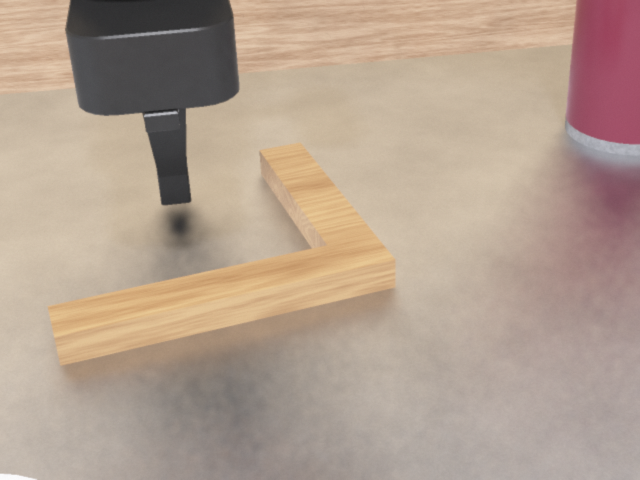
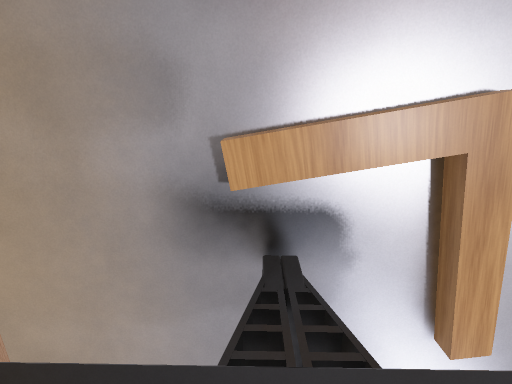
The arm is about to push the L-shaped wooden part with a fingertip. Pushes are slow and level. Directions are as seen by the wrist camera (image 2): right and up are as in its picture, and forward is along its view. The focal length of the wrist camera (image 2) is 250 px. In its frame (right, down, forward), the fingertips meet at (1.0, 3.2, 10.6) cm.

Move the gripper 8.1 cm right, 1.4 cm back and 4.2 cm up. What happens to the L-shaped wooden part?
It slides along with almost no turn.

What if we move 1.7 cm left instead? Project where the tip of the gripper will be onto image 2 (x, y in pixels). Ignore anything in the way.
(239, 266)

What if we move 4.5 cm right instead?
(385, 266)
